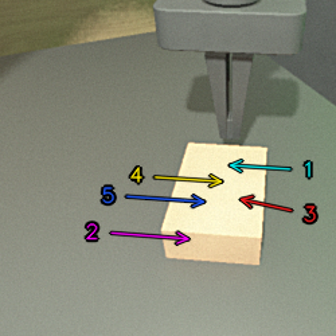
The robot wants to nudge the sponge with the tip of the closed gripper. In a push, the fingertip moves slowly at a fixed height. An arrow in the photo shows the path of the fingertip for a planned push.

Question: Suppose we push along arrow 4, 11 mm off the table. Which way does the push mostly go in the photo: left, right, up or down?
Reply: right

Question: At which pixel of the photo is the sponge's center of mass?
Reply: (220, 198)

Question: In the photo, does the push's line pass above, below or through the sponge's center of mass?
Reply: Above it

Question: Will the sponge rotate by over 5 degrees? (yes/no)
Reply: yes
